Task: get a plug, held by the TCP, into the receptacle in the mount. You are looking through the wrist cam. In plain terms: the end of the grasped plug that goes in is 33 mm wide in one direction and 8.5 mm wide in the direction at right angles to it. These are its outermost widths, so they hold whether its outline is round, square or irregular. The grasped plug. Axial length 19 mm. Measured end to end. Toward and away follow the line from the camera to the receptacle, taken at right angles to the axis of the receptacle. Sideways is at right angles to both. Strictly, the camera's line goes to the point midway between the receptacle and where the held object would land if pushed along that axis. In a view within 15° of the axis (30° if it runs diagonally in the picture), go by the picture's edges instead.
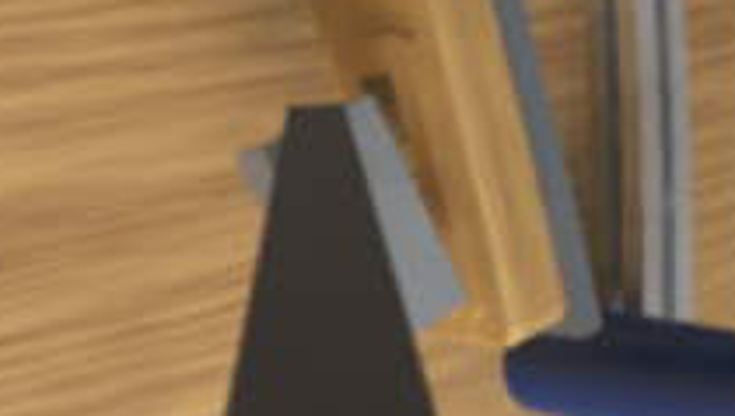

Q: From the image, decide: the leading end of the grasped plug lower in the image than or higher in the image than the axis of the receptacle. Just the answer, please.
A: lower
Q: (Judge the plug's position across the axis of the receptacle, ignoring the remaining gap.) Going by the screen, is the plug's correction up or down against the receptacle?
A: The correction is up on the screen.
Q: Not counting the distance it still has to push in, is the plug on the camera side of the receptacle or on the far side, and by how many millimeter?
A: On the camera side, 11 mm.
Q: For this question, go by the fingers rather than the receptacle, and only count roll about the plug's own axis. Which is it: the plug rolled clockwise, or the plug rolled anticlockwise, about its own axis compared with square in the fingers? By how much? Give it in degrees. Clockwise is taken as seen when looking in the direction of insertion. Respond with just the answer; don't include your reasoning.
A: anticlockwise, 27 degrees
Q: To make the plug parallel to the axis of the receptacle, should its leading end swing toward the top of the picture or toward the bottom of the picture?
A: down
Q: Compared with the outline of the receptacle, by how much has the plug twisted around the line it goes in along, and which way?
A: Anticlockwise, 5°.
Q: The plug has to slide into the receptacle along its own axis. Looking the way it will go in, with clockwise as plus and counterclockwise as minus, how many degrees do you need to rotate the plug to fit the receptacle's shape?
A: +5°
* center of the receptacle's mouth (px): [400, 179]
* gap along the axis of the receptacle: 7 mm
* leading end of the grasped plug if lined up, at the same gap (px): [363, 194]
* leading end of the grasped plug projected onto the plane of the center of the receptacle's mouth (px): [444, 184]
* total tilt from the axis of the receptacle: 9 degrees
